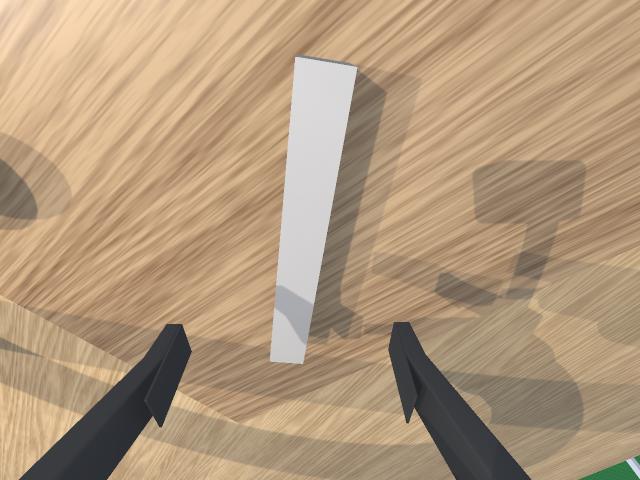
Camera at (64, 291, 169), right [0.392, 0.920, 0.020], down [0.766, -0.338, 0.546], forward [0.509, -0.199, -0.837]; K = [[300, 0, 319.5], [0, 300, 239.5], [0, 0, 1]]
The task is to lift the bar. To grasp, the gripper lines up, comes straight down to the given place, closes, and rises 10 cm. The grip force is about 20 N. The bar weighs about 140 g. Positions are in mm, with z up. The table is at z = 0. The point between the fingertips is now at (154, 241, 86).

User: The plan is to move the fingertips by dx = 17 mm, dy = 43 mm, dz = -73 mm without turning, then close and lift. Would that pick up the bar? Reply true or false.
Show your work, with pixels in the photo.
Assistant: Open fingertips: (303, 239) and (439, 239)
Their height above the table: 13 mm
Way in: a finger hits the bar at (301, 244).
Answer: false
